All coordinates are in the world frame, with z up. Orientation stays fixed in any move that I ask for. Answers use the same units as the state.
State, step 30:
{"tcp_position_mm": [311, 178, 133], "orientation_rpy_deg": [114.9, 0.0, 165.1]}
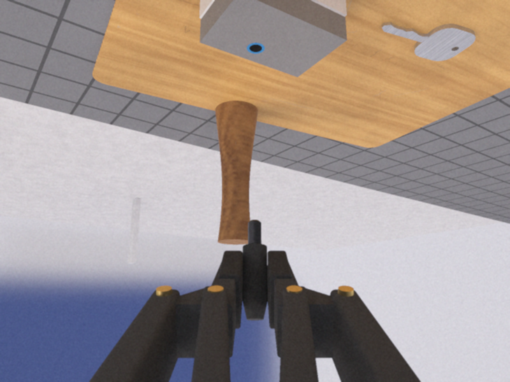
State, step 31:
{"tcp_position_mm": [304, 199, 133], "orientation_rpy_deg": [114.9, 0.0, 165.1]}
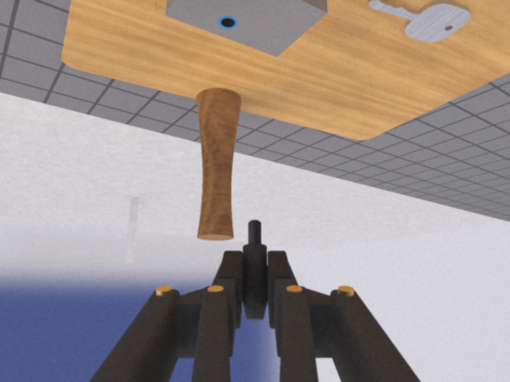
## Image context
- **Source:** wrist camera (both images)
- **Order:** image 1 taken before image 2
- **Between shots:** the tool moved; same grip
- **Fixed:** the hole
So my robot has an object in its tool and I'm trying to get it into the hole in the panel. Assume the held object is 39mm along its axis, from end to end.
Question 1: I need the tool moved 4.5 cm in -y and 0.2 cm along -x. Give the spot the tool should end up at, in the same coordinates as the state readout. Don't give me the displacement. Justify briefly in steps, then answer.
Now at [304, 199, 133]
Move by [-2, -45, 0]
x: 304 - 2 = 302
y: 199 - 45 = 154
z: 133 + 0 = 133
Final answer: [302, 154, 133]
